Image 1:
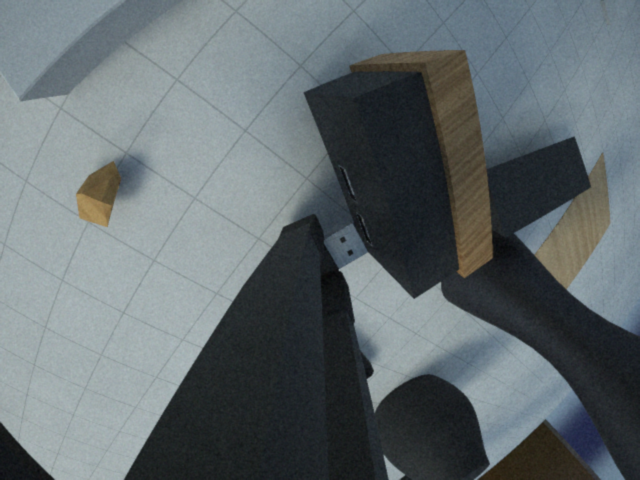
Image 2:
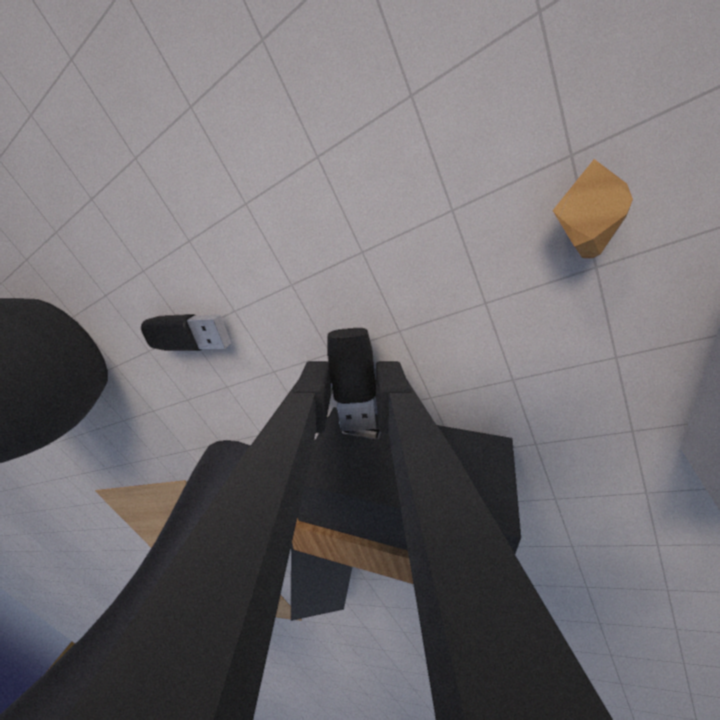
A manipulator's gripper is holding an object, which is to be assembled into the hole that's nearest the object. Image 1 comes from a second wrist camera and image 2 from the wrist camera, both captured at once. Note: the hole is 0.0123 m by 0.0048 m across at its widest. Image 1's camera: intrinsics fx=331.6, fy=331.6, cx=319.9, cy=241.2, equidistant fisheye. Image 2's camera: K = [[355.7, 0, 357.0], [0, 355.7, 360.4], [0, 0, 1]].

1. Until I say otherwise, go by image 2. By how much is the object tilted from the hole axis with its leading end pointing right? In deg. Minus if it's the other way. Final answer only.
4
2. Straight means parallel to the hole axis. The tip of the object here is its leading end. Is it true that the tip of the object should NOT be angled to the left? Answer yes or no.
no
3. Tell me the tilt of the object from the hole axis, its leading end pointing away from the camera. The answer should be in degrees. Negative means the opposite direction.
-7
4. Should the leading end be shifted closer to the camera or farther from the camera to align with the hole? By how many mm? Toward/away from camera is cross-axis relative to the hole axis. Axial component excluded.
Farther, 0.9 mm
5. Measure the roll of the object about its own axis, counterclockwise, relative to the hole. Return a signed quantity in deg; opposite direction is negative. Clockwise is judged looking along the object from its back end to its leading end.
17
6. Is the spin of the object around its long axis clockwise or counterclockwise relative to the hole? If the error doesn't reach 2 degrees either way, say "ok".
Counterclockwise
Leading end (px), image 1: (359, 236)
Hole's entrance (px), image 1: (364, 229)
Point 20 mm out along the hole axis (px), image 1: (314, 256)
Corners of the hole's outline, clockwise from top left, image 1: (356, 212), (362, 217), (372, 245), (366, 239)
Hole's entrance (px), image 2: (361, 431)
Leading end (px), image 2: (358, 426)
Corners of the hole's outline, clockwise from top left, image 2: (347, 423), (380, 429), (377, 438), (342, 432)
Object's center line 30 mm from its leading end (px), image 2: (349, 345)
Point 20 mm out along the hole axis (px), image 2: (360, 384)
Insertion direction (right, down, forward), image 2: [0.03, 0.85, 0.52]
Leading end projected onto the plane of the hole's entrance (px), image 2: (358, 432)
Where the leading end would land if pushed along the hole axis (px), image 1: (366, 232)
